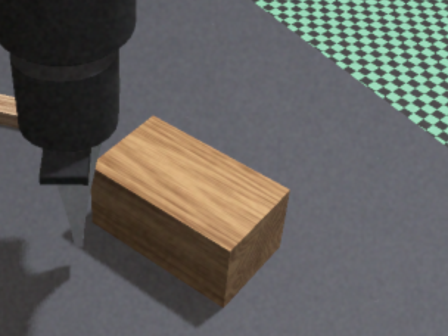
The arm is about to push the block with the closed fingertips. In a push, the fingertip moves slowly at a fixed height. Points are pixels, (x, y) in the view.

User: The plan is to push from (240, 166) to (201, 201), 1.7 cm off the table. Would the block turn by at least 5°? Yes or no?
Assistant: No
